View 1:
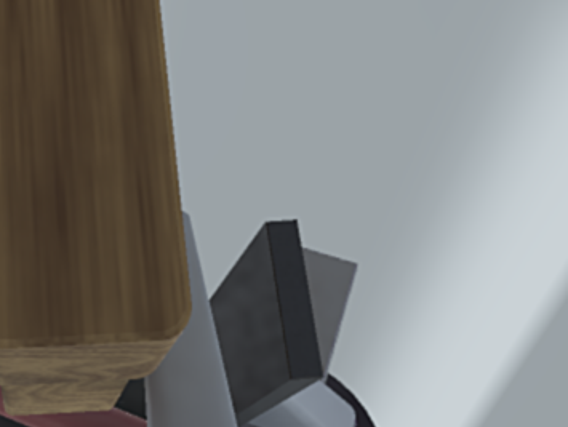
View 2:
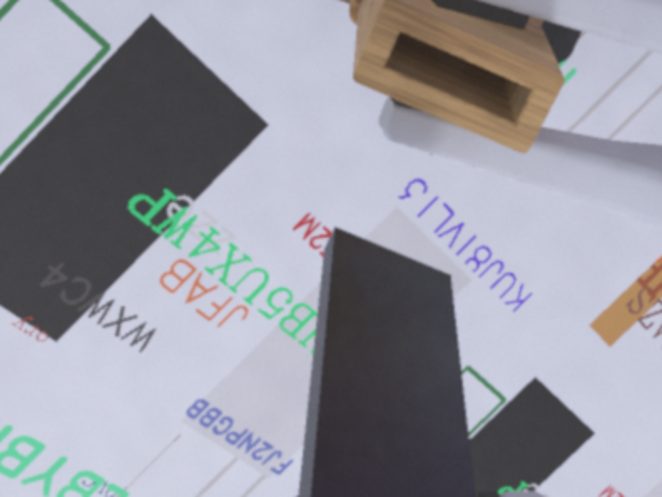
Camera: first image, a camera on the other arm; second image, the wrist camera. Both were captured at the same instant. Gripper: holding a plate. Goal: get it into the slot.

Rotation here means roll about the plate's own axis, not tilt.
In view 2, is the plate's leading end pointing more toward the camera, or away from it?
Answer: Away
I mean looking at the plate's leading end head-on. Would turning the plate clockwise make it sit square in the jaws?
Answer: Yes
